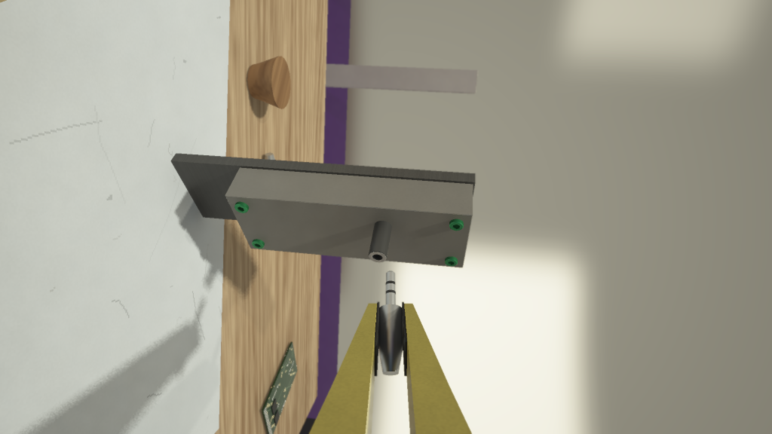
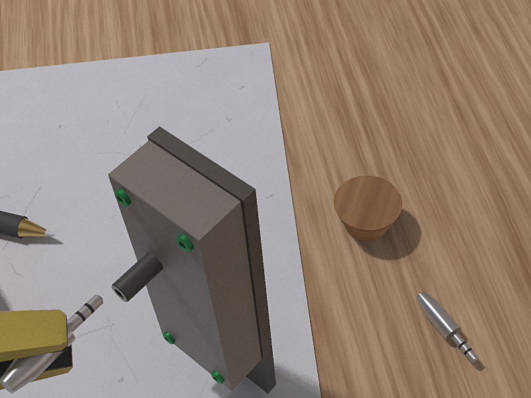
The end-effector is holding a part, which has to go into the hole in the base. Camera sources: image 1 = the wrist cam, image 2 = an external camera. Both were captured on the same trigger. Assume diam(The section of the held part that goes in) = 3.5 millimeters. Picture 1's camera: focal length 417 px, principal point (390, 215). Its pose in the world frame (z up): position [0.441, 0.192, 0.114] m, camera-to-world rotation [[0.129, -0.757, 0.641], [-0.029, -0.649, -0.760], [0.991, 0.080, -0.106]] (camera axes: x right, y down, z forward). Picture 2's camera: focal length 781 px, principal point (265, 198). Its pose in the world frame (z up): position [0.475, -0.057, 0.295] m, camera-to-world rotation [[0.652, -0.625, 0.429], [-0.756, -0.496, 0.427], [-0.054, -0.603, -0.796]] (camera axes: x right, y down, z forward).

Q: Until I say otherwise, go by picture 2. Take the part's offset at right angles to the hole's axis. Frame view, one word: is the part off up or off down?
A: up

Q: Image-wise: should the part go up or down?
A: Down

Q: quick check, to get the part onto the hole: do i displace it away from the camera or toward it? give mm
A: away from the camera, 4.9 mm

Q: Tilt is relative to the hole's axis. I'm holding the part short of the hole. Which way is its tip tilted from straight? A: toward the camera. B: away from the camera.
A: B

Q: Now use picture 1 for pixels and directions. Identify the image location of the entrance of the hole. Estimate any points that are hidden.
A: (377, 257)

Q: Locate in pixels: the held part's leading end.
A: (390, 272)

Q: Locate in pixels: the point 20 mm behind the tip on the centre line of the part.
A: (390, 325)

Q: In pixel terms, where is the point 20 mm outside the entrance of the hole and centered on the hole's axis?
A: (368, 304)

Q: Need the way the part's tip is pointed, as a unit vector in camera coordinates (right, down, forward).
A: [0.00, -0.82, 0.57]

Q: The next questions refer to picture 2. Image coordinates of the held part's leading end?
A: (99, 298)

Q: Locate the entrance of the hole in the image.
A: (119, 293)

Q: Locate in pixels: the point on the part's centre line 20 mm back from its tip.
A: (49, 345)

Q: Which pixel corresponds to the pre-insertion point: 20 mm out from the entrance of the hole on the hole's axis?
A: (68, 340)

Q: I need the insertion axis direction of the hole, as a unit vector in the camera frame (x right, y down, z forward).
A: [0.65, -0.62, 0.43]

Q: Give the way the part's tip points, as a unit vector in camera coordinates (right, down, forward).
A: [0.58, -0.59, 0.56]

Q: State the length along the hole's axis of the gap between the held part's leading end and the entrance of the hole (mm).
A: 6.1

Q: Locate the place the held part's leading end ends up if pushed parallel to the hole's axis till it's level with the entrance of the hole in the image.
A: (115, 283)

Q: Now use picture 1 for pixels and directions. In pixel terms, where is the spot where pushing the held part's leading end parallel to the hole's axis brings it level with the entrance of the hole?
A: (392, 258)
